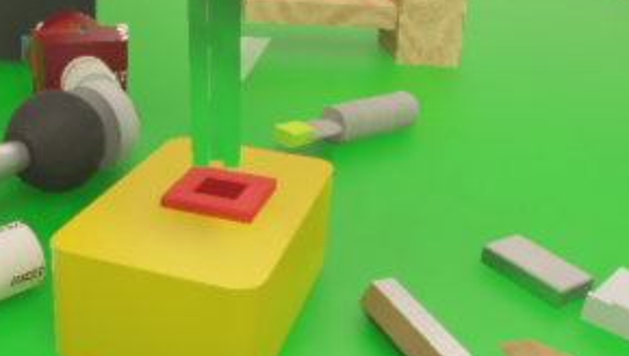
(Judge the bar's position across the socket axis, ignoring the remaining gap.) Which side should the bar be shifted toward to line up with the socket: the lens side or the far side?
the far side
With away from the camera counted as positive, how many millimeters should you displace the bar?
29 mm
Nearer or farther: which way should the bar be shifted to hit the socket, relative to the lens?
Farther
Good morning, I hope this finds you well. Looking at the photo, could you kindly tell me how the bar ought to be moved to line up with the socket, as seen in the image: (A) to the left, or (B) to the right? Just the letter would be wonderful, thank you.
B
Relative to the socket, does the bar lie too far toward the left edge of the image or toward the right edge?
It lies too far toward the left edge.
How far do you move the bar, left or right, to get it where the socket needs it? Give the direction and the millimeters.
1 mm right
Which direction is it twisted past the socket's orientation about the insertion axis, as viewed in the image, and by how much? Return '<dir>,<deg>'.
counterclockwise,17
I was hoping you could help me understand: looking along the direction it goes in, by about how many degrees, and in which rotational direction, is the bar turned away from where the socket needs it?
17° counterclockwise
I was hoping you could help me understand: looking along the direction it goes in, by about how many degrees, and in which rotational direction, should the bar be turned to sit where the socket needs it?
17° clockwise
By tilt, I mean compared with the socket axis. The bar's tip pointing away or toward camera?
away
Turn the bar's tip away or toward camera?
toward
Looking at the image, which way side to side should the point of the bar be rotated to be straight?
Left
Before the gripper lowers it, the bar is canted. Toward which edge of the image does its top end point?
Left
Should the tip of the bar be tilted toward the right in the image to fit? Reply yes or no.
no
